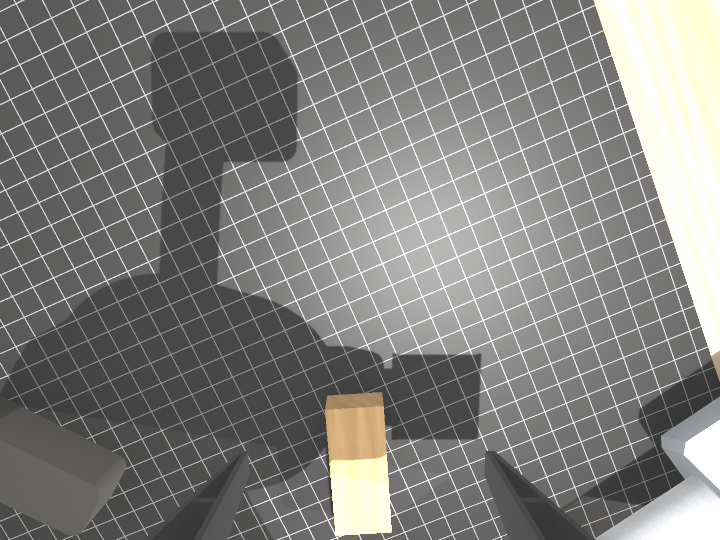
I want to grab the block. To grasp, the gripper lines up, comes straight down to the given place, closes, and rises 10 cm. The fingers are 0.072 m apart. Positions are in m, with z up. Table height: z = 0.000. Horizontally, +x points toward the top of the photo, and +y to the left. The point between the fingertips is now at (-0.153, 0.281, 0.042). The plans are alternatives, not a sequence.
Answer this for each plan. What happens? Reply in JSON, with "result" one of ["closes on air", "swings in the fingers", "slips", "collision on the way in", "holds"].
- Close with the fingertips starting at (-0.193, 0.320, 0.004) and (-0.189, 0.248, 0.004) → {"result": "holds"}
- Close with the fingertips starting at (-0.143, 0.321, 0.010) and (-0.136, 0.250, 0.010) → {"result": "closes on air"}
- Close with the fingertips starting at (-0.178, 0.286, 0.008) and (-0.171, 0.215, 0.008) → {"result": "collision on the way in"}
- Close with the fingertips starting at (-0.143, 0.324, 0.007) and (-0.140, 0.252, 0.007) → {"result": "closes on air"}
